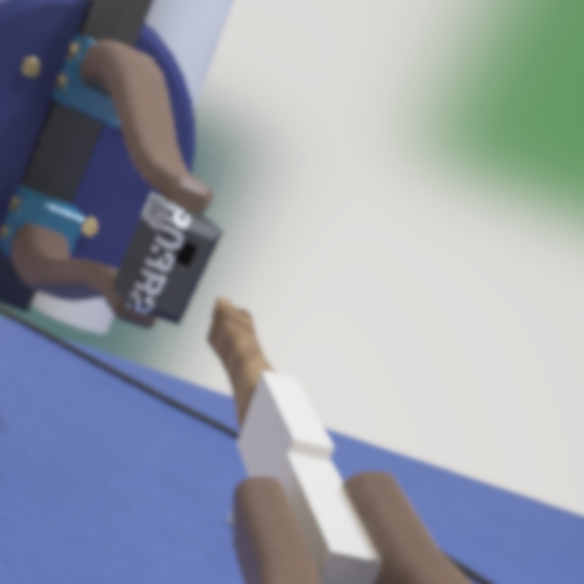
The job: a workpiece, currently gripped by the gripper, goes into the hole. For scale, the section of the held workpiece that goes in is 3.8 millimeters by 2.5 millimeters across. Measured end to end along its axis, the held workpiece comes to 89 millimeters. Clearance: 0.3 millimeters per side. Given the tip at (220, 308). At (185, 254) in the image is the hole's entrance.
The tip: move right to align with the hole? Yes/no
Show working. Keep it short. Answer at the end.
Tip at (220, 308), hole at (185, 254)
Gap along the axis ≈ 19.9 mm
Pushed straight in, it lands at (189, 276)
Its miss has a component of 5.1 px right
Scale that way ≈ 5.5 px/mm
Offset = 5.1 / 5.5 = 0.9 mm
Answer: No
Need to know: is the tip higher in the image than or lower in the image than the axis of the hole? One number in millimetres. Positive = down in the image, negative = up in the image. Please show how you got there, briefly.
Tip at (220, 308), hole at (185, 254)
Gap along the axis ≈ 19.9 mm
Pushed straight in, it lands at (189, 276)
Its miss has a component of 22.4 px down in the image
Scale that way ≈ 5.68 px/mm
Offset = 22.4 / 5.68 = 3.9 mm
Answer: 3.9
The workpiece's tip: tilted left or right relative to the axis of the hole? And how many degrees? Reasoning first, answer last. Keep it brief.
Tip at (220, 308)
50 mm back along its center line: (272, 425)
If it were straight, that would be at (334, 424)
The difference has a component of 61.2 px left
At about 7.89 px/mm, that's 61.2 / 7.89 = 7.8 mm
Its tail end leans asin(7.8 / 50) = 9° that way, so its tip points right
Answer: 9° right
